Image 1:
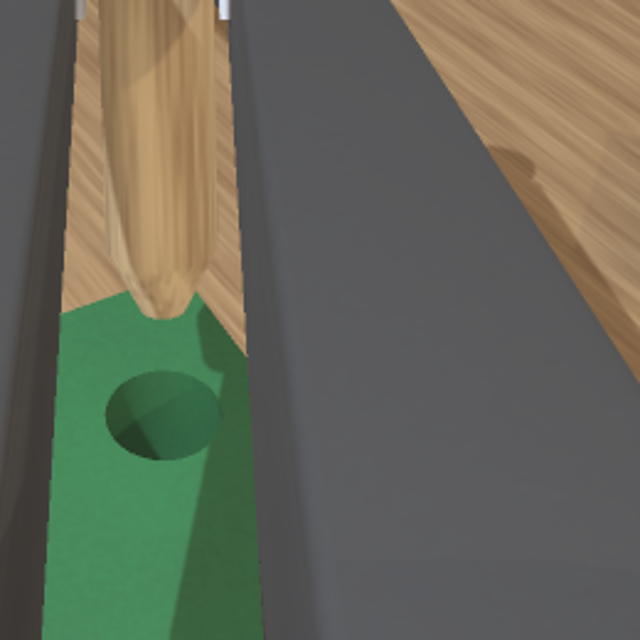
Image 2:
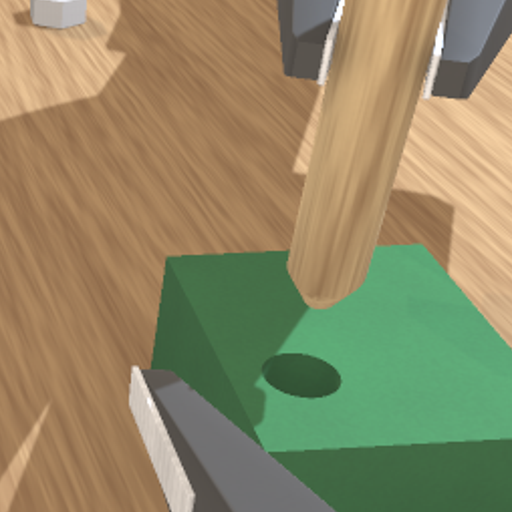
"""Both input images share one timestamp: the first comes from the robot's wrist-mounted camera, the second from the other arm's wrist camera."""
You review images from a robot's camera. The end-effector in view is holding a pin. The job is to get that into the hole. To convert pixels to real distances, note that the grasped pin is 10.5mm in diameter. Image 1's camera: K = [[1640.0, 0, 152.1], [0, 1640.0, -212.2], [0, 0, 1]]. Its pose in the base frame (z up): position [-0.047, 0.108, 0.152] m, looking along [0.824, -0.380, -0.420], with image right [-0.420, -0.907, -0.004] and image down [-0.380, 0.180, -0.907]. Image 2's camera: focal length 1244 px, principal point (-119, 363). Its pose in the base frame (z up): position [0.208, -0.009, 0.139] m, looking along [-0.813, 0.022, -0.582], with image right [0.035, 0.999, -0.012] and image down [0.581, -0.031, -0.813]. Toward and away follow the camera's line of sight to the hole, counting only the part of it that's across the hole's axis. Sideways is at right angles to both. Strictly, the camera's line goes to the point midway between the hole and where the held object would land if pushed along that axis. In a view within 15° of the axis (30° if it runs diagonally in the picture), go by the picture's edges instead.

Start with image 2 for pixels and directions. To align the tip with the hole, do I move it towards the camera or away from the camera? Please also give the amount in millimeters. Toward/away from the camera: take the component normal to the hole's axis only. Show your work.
Image 2: tip at (319, 298), hole at (301, 375)
Image 1: tip at (163, 308), hole at (163, 414)
Let g be the gap along the axis, d the offset away from image 2's camera, and s the offset to the right in image 2
s ≈ 0.0 mm
In image 2 it looks 11.2 mm out along the axis: 0.83 g + 0.56 d = 11.2
In image 1 it looks 9.3 mm out along the axis: 0.7 g - 0.72 d - 0.01 s = 9.3
Solving: g = 13.4 mm, d = 0.1 mm
So: towards, 0.1 mm

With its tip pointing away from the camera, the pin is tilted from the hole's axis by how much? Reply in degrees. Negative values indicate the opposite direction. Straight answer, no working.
17

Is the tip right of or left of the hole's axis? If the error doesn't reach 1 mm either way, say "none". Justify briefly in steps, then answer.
Tip at (319, 298), hole at (301, 375)
Gap along the axis ≈ 13.5 mm
Pushed straight in, it lands at (301, 374)
Its miss has a component of 0.3 px right
Scale that way ≈ 7.09 px/mm
Offset = 0.3 / 7.09 = 0.0 mm
So: none

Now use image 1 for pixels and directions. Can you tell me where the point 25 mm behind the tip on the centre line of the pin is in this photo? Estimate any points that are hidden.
(157, 51)

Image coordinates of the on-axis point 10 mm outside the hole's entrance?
(163, 335)

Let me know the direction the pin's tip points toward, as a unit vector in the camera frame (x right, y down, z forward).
[0.02, 0.99, 0.15]

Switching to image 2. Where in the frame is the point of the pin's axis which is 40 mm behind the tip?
(376, 73)

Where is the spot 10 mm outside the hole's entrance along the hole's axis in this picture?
(313, 319)

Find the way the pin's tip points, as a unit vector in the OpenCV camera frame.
[0.11, 0.62, 0.78]

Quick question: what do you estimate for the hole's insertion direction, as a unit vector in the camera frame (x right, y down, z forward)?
[0.01, 0.81, 0.58]

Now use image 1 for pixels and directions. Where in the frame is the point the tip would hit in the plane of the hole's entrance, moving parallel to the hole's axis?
(163, 415)
